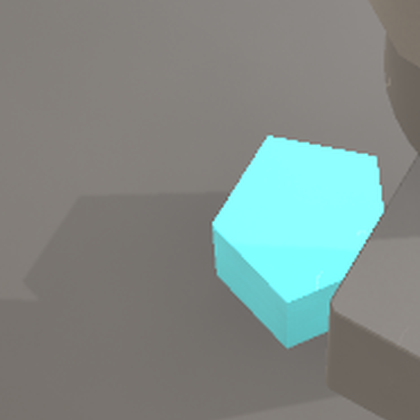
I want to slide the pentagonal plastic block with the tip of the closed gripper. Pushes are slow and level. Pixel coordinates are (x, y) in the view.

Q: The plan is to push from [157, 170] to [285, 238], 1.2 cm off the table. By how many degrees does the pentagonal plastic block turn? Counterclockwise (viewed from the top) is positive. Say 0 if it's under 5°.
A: 0
